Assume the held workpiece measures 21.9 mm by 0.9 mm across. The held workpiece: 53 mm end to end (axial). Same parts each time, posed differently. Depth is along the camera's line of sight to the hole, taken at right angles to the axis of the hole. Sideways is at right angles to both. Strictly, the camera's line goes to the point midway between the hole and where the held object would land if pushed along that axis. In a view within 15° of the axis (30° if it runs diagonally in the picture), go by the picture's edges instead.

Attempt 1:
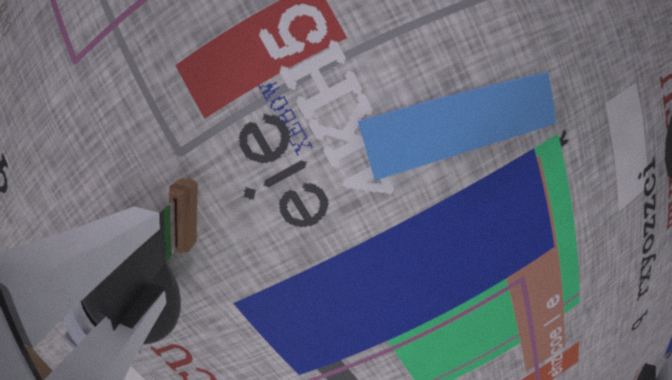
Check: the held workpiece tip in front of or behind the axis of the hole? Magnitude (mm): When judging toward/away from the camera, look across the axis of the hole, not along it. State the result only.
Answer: 0 mm
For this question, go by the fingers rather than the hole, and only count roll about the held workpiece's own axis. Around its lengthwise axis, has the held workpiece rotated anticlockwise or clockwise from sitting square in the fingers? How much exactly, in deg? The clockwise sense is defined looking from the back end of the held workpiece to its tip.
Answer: 0°
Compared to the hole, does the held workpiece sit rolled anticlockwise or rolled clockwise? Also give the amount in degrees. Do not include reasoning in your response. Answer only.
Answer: 0°
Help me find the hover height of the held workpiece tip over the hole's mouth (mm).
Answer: 2

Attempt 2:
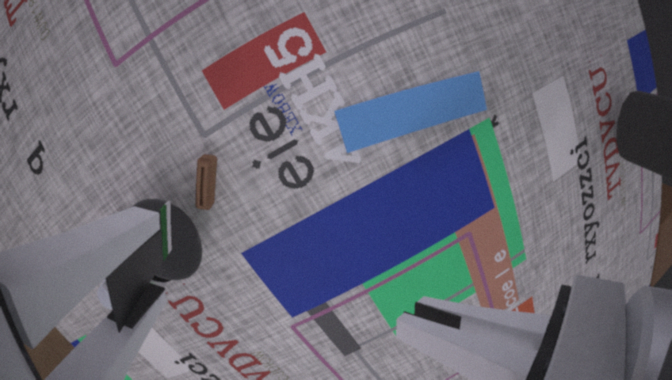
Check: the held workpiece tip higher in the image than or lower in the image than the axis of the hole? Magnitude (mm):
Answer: 0 mm
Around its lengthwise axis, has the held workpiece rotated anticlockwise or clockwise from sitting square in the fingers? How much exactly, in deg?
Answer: 0°
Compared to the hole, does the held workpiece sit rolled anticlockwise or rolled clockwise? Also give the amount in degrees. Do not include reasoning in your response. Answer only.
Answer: 0°
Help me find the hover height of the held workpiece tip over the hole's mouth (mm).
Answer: 52

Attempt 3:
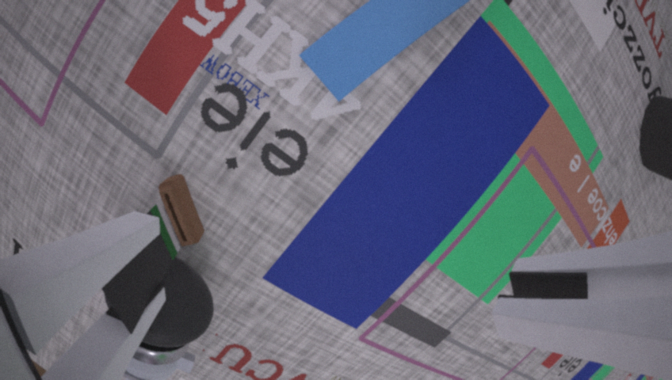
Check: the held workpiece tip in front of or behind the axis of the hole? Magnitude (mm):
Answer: 0 mm
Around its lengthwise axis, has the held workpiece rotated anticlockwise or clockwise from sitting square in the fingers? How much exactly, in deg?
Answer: 23° anticlockwise
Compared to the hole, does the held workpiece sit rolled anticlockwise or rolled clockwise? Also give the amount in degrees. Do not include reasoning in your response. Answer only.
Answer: 0°
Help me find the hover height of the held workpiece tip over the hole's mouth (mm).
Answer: 7

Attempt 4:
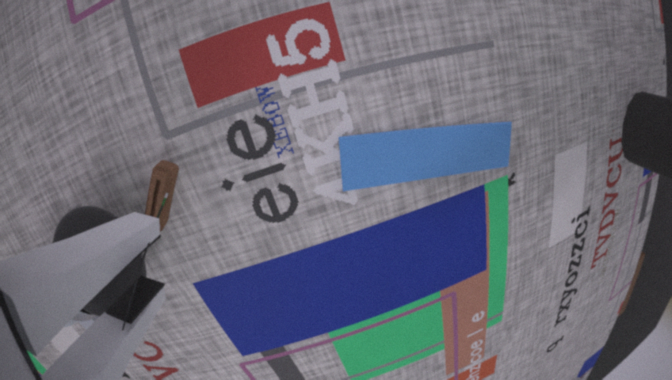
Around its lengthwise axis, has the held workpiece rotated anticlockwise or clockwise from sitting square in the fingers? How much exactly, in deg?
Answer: 22° clockwise
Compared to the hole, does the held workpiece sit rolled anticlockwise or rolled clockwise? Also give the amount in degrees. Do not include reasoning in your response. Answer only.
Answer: 11° clockwise
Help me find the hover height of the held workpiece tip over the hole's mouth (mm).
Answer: 7

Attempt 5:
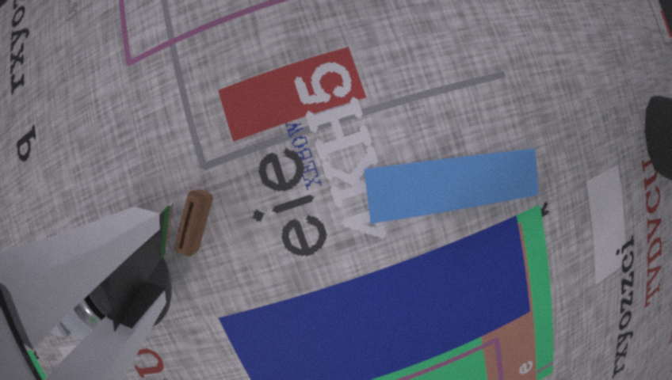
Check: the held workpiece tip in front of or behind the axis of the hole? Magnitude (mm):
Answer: 0 mm
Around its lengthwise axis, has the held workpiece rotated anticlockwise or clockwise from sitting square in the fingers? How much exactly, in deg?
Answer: 8° clockwise
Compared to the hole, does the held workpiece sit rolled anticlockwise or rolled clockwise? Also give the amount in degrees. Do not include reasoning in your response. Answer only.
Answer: 3° anticlockwise
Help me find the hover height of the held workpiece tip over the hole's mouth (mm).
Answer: 14

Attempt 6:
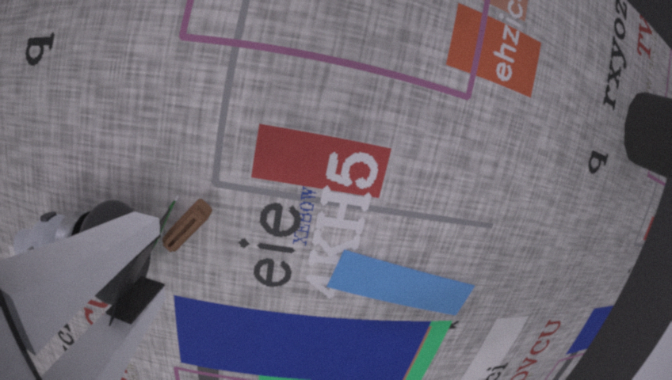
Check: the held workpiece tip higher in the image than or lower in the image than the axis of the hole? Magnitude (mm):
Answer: 18 mm higher
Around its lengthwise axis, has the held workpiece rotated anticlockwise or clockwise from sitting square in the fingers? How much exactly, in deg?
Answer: 25° clockwise
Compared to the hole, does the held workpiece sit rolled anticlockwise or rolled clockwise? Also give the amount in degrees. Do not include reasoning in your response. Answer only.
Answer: 15° anticlockwise
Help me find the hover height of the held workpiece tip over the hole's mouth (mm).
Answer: 23

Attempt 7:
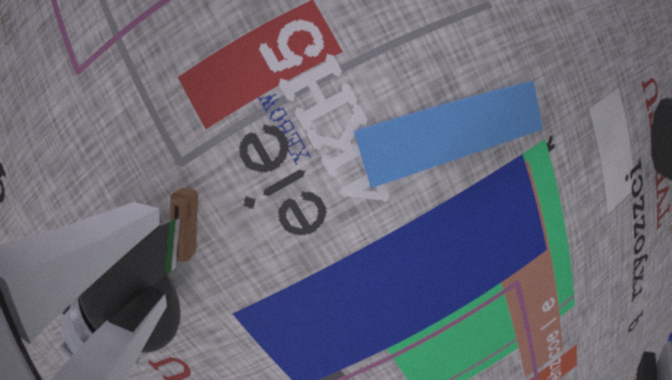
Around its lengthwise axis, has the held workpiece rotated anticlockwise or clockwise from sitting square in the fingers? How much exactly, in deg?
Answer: 2° clockwise
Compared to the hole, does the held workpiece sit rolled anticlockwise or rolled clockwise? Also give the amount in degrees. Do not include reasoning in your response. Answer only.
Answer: 3° clockwise
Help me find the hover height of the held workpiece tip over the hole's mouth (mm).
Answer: 2

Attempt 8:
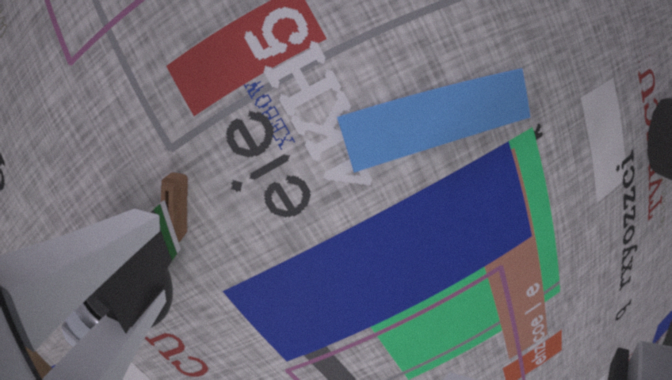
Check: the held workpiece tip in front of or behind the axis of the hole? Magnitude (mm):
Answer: 4 mm in front
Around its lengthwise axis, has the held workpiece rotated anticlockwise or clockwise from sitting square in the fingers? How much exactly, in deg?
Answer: 18° anticlockwise
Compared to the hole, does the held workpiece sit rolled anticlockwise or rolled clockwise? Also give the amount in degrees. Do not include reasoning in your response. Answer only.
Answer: 18° anticlockwise
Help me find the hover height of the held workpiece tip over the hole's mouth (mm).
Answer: 9
